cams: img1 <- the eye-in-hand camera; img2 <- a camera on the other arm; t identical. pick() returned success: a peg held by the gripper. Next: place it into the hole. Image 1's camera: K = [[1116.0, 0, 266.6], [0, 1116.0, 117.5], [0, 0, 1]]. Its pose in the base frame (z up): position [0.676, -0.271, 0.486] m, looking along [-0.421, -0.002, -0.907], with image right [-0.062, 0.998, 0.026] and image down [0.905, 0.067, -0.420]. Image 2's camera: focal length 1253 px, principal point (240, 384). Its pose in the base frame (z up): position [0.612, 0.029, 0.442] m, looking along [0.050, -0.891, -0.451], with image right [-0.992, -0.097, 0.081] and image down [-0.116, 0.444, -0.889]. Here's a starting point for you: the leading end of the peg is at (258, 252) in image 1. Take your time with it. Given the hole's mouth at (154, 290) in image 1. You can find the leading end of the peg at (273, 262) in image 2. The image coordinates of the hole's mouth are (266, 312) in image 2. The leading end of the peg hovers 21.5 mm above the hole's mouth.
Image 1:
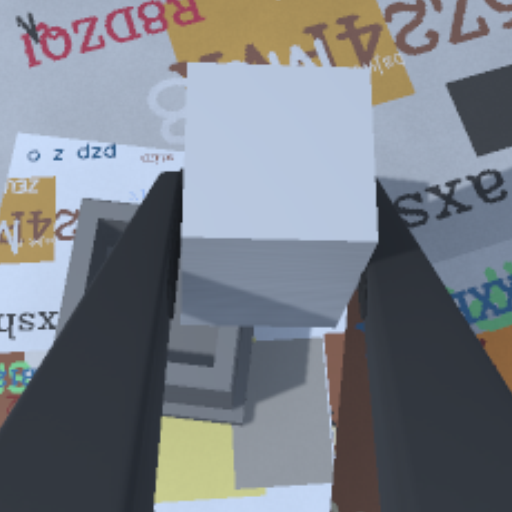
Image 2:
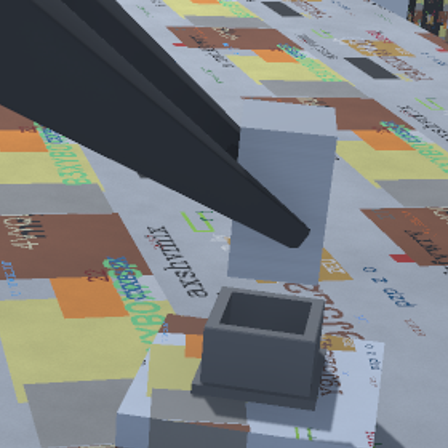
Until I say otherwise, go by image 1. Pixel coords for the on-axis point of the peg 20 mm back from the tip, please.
(268, 204)
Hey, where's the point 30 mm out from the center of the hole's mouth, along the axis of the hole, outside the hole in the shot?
(140, 232)
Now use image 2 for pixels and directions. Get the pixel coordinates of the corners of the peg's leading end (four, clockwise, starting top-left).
(231, 241), (316, 249), (317, 285), (226, 276)
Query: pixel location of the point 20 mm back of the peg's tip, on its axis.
(281, 189)
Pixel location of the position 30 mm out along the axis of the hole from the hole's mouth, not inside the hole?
(277, 209)
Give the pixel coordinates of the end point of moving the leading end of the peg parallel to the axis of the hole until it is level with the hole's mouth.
(265, 338)
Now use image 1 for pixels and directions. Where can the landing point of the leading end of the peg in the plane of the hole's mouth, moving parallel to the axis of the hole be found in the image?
(256, 291)
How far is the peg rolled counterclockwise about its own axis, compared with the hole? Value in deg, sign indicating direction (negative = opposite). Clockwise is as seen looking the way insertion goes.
7
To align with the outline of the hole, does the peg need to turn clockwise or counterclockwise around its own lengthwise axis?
clockwise
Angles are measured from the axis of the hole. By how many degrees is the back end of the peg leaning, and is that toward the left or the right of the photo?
3°, toward the right.
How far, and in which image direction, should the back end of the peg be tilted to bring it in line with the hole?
3° to the left
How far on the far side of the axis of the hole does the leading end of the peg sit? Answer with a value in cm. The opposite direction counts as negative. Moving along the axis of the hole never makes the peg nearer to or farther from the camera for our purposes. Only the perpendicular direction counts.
-0.19
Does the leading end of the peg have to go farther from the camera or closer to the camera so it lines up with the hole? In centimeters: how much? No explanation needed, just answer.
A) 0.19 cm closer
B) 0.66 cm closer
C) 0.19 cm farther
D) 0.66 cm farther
C
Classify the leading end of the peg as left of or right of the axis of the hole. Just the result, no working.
right
